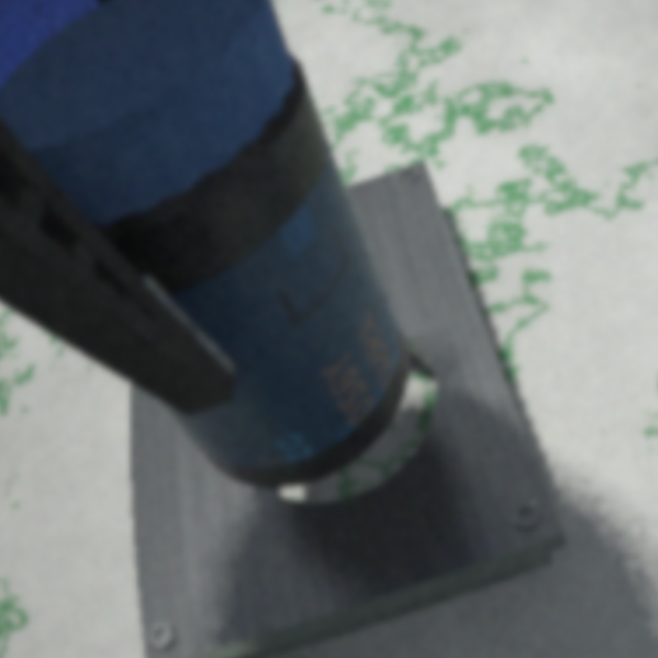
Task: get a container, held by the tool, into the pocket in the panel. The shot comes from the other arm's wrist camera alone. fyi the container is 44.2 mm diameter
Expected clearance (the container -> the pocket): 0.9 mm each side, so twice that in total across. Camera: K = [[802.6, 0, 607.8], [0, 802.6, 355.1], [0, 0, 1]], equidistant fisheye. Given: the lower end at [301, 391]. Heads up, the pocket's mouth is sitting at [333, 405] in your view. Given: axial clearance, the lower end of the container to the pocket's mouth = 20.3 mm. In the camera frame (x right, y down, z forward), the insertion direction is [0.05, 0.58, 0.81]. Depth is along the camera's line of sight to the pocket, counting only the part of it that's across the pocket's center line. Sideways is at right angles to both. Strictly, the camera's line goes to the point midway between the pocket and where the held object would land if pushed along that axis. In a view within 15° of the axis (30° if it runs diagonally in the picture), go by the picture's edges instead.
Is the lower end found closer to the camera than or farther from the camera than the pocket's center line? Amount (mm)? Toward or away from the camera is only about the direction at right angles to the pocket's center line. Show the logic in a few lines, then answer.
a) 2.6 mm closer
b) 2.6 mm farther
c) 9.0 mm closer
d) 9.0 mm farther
Lower end at [301, 391], pocket at [333, 405]
Gap along the axis ≈ 20.3 mm
Pushed straight in, it lands at [336, 444]
Its miss has a component of 33.5 px closer to the camera
Scale that way ≈ 3.74 px/mm
Offset = 33.5 / 3.74 = 9.0 mm
Answer: c

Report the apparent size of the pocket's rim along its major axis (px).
209 px

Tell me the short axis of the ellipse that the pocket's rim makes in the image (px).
165 px

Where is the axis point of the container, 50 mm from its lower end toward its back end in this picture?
[189, 192]

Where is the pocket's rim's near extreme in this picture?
[383, 481]

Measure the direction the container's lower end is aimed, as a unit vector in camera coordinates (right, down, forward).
[0.06, 0.61, 0.79]
